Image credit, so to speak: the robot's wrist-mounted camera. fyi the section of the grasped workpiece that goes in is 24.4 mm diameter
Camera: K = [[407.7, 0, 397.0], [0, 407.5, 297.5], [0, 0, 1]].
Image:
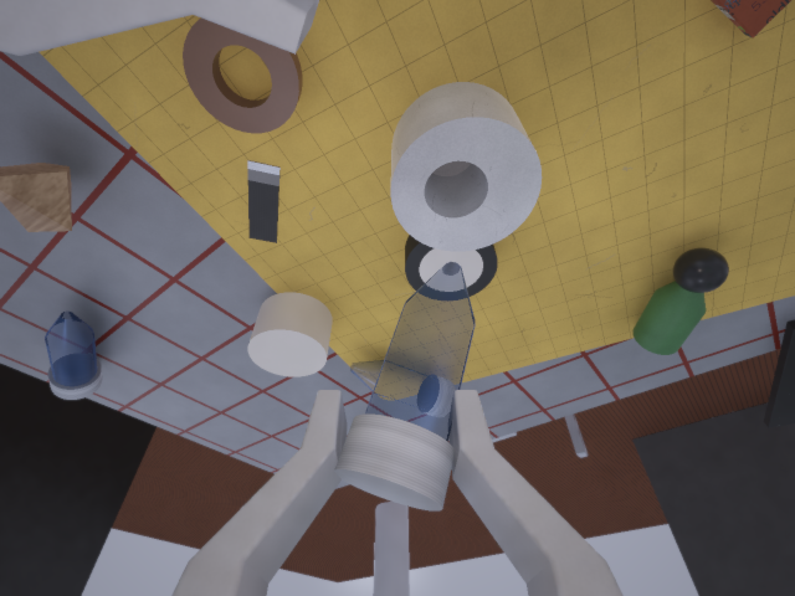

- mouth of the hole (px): [456, 191]
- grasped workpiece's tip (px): [453, 267]
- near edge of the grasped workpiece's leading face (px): [452, 261]
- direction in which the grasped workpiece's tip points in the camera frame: [0.30, -0.79, 0.54]
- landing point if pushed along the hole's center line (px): [446, 218]
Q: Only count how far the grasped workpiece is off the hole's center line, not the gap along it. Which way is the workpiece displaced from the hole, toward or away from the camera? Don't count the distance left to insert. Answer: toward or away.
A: away
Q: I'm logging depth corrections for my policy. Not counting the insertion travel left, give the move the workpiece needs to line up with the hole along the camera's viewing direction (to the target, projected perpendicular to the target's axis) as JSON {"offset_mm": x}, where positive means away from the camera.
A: {"offset_mm": -12.0}
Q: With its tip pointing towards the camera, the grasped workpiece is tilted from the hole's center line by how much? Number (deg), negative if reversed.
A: 6
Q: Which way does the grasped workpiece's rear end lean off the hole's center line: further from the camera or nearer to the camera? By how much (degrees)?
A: further, 6 degrees
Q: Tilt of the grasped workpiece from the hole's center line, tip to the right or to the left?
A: right
